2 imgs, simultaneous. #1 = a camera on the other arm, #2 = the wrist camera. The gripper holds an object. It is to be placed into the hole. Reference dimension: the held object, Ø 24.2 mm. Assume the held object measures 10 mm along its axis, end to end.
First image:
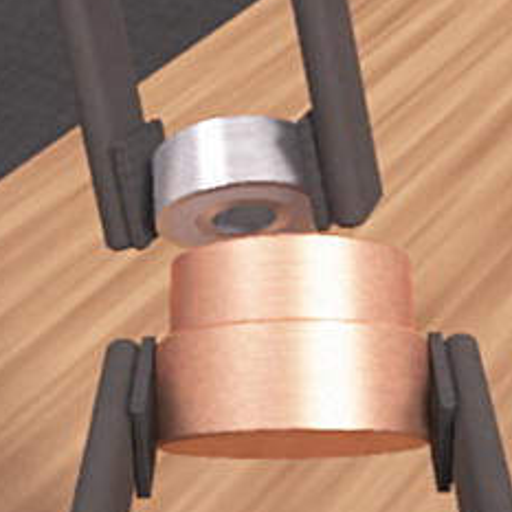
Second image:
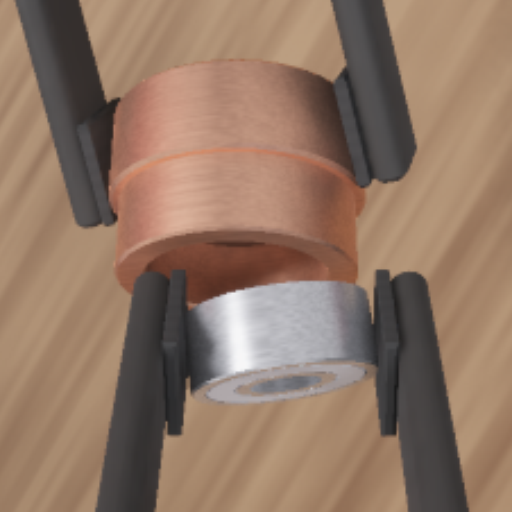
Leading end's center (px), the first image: [244, 219]
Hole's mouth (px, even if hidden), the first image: [291, 264]
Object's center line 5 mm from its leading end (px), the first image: [241, 186]
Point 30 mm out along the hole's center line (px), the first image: [288, 62]
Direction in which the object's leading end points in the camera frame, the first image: [0.11, 0.85, -0.52]
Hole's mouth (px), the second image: [236, 278]
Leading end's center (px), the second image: [275, 308]
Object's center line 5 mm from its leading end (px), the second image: [280, 347]
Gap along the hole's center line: 6 mm
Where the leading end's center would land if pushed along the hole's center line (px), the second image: [275, 266]
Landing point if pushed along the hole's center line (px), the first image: [244, 260]
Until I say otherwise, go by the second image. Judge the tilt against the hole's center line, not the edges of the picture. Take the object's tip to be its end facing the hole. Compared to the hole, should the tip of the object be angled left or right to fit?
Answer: Right.
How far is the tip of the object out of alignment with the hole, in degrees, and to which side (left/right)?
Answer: 8 degrees, left
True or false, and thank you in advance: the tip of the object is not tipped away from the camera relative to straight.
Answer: True
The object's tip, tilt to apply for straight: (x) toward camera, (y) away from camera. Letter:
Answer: y
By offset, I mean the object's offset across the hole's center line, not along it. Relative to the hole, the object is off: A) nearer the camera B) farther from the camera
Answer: A
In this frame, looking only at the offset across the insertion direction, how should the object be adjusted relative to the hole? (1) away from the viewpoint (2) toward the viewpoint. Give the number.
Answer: 1
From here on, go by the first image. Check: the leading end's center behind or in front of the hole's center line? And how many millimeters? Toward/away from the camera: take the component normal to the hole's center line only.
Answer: 2 mm in front
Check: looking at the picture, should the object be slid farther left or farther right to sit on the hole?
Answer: Farther right
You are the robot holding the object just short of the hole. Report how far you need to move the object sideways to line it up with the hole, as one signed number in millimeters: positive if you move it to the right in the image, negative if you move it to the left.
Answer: +6 mm
